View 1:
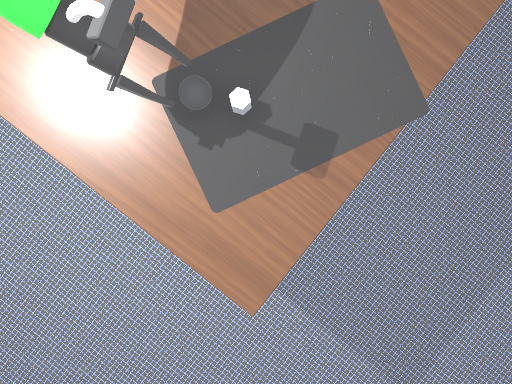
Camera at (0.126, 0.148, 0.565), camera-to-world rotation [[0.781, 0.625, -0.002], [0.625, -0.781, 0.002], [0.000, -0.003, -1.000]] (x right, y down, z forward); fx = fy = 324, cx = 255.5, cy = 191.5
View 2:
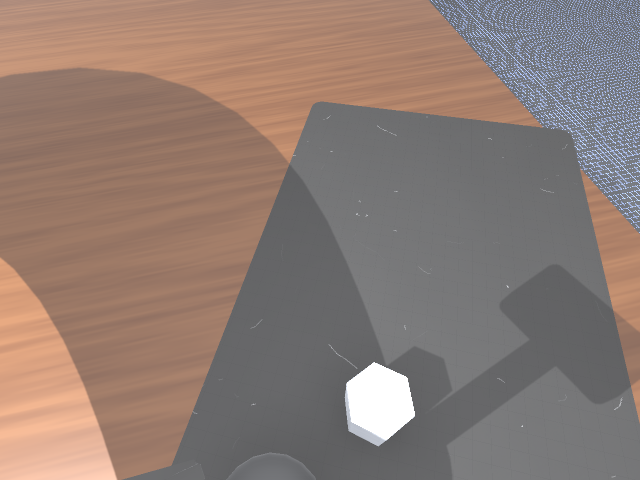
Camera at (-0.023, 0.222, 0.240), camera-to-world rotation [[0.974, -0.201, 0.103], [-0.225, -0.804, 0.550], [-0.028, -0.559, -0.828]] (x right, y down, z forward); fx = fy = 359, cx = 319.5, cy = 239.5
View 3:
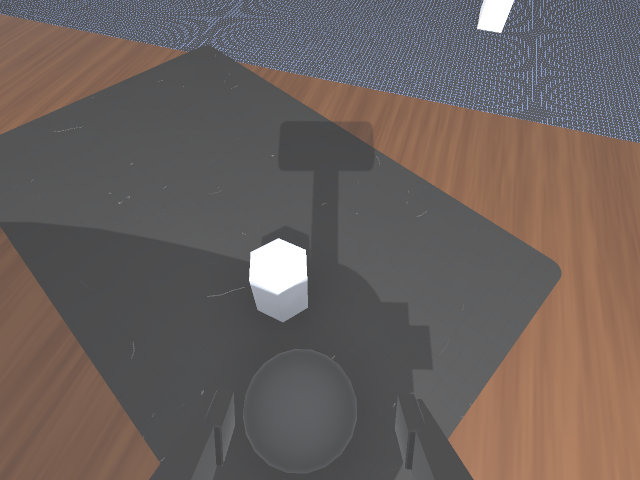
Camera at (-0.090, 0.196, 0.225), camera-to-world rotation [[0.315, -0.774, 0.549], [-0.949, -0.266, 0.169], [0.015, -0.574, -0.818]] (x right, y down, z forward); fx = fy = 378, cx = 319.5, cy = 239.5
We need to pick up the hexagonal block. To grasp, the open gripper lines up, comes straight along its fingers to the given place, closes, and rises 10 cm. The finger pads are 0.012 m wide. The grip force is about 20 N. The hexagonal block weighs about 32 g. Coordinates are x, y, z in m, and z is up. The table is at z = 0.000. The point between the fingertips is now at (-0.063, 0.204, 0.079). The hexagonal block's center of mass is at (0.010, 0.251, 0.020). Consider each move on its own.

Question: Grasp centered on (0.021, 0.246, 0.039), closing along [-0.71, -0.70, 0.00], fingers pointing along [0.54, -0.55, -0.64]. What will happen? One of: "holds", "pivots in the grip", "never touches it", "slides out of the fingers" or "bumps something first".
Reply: holds

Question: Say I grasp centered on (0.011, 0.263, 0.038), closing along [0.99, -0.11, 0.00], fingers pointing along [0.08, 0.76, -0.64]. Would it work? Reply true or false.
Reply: true

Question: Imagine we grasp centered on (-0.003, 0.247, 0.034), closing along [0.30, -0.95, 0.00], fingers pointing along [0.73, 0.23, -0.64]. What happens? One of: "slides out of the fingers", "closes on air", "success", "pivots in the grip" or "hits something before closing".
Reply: slides out of the fingers

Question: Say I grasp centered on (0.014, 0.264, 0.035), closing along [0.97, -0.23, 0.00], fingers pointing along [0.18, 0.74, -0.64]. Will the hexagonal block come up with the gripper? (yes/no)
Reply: yes

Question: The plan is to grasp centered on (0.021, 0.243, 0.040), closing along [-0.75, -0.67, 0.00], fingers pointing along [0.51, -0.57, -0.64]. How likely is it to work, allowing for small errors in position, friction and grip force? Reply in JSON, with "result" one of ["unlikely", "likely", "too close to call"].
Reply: {"result": "too close to call"}

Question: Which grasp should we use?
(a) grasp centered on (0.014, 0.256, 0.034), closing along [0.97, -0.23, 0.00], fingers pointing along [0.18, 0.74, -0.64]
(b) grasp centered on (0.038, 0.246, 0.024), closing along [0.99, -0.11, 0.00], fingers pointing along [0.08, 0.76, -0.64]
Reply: (a)

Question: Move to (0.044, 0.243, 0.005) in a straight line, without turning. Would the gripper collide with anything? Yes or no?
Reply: Yes

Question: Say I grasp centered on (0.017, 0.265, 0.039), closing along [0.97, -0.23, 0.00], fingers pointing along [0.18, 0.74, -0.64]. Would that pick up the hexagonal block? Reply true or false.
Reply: true

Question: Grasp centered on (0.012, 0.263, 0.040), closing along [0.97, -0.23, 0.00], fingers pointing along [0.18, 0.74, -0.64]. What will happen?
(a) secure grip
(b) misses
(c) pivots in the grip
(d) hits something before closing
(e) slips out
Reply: a
